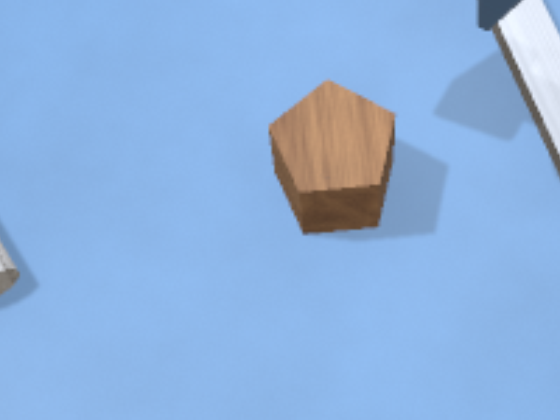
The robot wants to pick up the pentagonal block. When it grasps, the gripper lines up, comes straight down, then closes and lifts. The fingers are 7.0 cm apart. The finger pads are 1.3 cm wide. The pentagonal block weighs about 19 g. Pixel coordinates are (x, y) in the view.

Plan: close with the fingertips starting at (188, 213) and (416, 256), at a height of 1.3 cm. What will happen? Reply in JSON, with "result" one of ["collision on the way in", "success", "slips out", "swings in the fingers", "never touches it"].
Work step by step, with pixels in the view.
Way in: clear.
The fingers overlap it by 2.0 cm from their tips.
They meet a corner or a slope.
That's too steep for friction to hold.
Answer: {"result": "slips out"}
